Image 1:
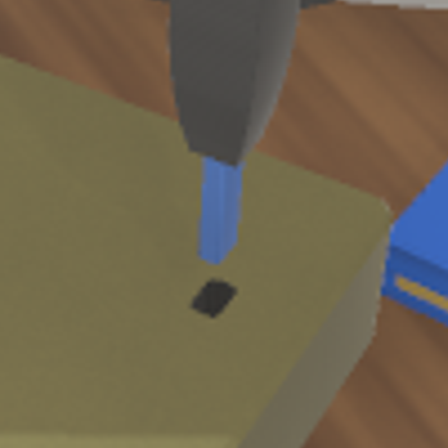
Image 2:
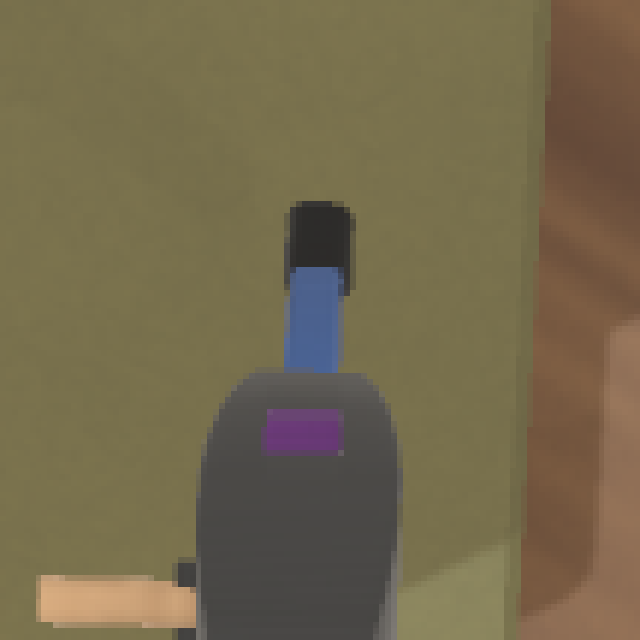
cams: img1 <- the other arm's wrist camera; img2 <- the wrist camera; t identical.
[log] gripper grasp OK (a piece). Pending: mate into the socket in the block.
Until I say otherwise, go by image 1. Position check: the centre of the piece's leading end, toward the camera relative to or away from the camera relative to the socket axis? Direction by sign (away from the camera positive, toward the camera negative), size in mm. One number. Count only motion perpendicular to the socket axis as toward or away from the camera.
0.0
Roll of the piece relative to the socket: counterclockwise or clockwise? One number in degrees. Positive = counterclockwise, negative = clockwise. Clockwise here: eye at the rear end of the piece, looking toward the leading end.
0
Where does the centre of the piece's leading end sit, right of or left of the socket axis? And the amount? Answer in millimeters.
0.0 mm
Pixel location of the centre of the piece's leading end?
(217, 248)
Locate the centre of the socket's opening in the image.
(213, 297)
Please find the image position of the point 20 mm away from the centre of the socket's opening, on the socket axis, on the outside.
(225, 139)
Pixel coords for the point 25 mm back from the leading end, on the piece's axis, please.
(233, 34)
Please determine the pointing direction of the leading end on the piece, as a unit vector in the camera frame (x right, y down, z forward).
[-0.06, 0.69, 0.72]
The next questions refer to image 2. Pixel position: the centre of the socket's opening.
(319, 252)
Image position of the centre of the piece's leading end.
(315, 306)
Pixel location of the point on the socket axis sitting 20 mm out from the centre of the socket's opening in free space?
(307, 428)
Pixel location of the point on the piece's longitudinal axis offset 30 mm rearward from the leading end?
(295, 602)
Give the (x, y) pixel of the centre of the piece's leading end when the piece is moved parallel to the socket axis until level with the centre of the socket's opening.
(319, 252)
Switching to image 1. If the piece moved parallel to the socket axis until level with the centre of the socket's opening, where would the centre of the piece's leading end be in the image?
(213, 297)
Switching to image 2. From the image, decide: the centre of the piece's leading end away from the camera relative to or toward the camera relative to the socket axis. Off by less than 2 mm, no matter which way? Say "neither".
neither
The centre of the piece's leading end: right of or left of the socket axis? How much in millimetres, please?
0.0 mm
